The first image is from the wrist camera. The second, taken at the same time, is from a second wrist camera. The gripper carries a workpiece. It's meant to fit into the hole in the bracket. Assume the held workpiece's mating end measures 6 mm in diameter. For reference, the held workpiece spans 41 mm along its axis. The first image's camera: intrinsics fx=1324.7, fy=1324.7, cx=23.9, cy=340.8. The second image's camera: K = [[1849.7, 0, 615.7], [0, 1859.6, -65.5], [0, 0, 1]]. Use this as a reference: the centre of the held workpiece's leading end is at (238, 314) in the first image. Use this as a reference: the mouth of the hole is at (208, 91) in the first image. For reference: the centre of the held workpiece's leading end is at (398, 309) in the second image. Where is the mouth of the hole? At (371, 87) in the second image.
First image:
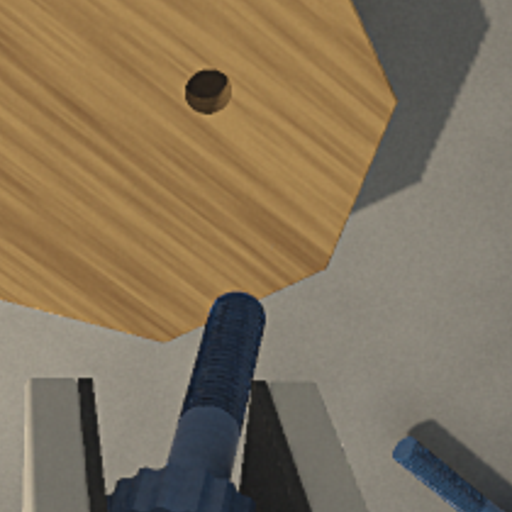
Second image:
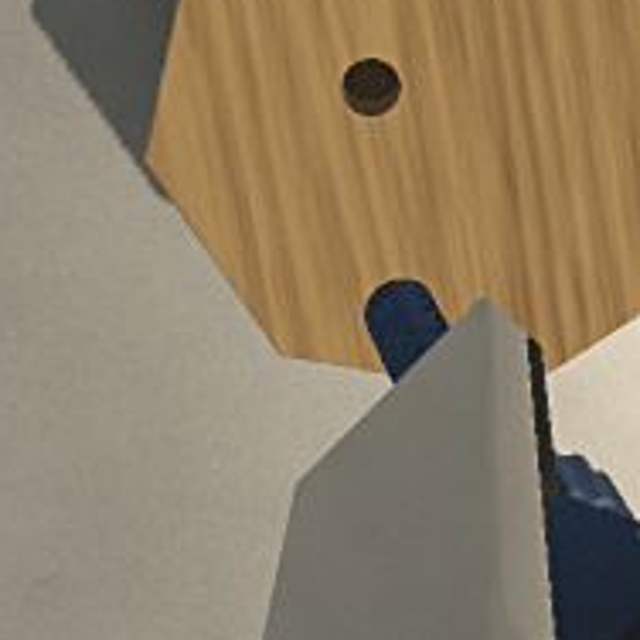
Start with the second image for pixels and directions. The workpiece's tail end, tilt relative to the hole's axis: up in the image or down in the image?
Down

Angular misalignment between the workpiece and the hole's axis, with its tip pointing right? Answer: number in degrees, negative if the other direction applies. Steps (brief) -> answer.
Tip at (398, 309)
10 mm back along its center line: (426, 365)
If it were straight, that would be at (402, 356)
The difference has a component of 24.8 px right
At about 13.03 px/mm, that's 24.8 / 13.03 = 1.9 mm
Its tail end leans asin(1.9 / 10) = 11° that way, so its tip points left
=> -11

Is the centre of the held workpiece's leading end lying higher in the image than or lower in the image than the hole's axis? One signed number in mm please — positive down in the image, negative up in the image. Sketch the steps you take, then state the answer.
Tip at (398, 309), hole at (371, 87)
Gap along the axis ≈ 72.4 mm
Pushed straight in, it lands at (380, 95)
Its miss has a component of 7.7 px down in the image
Scale that way ≈ 8.12 px/mm
Offset = 7.7 / 8.12 = 0.9 mm
=> 0.9

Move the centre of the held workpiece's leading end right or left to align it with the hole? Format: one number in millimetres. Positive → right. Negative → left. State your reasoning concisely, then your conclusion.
Tip at (398, 309), hole at (371, 87)
Gap along the axis ≈ 72.4 mm
Pushed straight in, it lands at (380, 95)
Its miss has a component of 8.9 px right
Scale that way ≈ 8.37 px/mm
Offset = 8.9 / 8.37 = 1.1 mm
=> -1.1
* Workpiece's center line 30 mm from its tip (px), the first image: (193, 490)
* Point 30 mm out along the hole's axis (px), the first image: (222, 164)
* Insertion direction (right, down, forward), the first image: [0.06, -0.49, 0.87]
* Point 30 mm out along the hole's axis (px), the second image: (375, 156)
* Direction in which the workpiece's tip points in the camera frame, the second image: [-0.33, -0.24, 0.91]
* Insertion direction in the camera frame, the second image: [-0.14, -0.16, 0.98]
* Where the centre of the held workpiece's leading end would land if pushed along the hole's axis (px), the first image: (199, 92)
